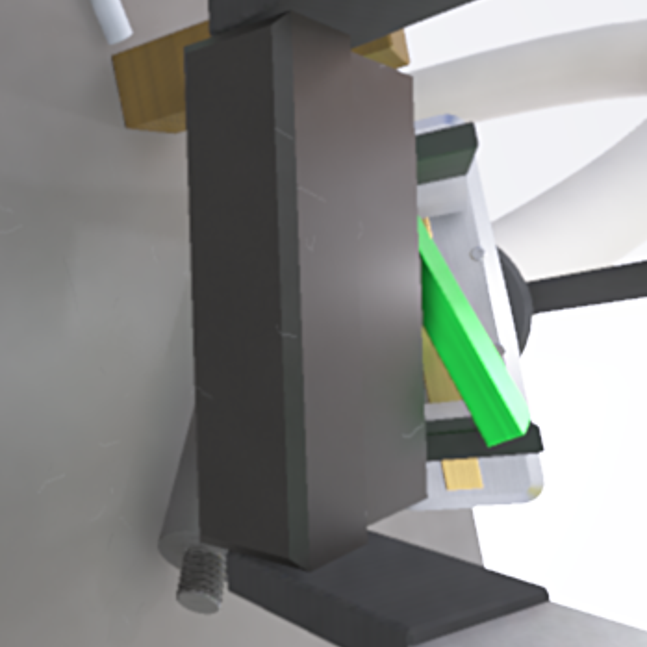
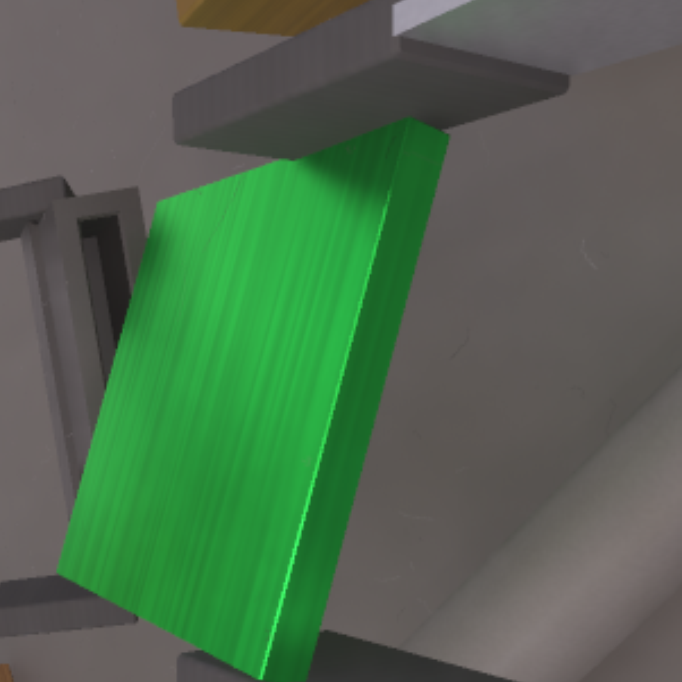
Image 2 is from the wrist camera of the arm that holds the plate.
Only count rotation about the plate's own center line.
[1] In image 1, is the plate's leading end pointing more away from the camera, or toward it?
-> Toward
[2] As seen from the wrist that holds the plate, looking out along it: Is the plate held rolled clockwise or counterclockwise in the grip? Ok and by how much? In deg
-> 16 degrees clockwise
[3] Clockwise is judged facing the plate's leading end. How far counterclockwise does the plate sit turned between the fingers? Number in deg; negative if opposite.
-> 16
